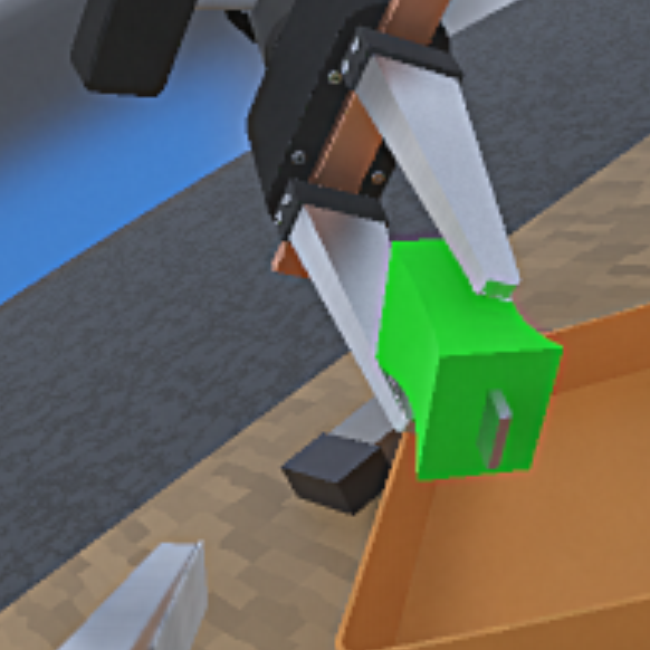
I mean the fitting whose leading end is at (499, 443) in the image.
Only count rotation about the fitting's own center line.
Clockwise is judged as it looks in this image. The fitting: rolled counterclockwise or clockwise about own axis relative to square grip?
Counterclockwise

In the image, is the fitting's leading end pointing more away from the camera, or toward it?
Toward
